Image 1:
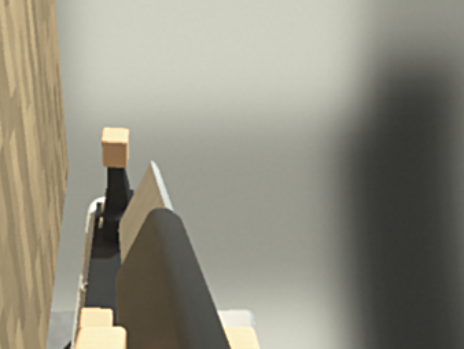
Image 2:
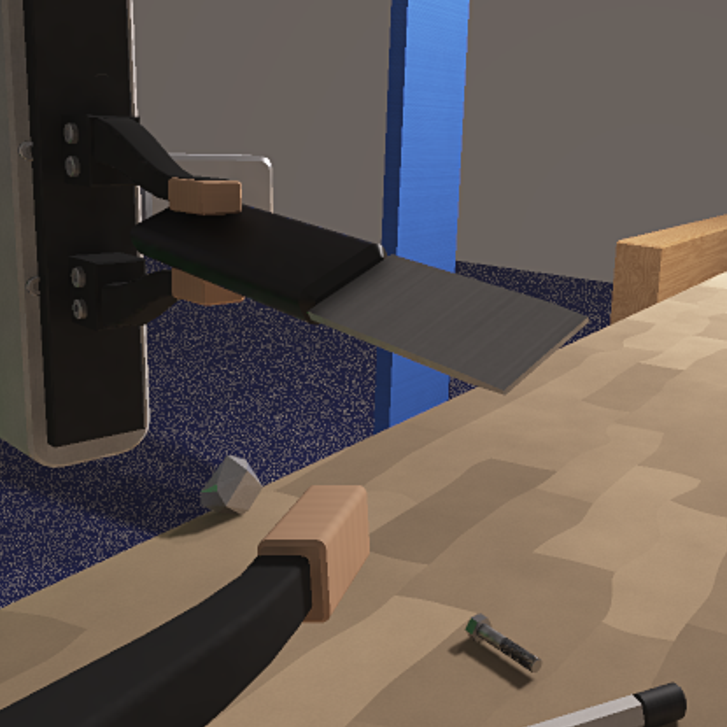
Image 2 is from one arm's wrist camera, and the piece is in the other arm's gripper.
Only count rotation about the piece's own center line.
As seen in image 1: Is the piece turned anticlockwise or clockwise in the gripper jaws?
clockwise

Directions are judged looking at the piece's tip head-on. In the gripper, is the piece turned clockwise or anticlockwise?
anticlockwise

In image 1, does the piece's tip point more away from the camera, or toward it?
away
